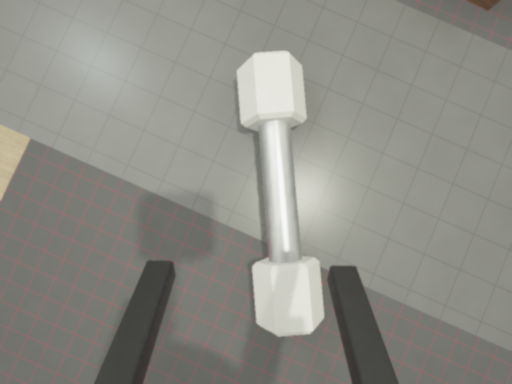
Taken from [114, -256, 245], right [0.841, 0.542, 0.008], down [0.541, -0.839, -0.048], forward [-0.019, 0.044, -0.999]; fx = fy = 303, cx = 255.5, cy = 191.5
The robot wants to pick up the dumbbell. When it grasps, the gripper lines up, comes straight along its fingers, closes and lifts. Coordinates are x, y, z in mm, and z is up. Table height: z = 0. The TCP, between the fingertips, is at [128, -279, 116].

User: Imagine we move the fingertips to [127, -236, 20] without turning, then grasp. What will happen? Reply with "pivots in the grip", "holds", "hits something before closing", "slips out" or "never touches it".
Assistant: holds

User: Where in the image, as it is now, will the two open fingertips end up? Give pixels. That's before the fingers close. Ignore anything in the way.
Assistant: [240, 191] and [326, 194]

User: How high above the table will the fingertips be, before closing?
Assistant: 20 mm

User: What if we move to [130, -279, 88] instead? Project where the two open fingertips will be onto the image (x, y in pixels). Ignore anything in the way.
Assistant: [192, 259] and [317, 262]
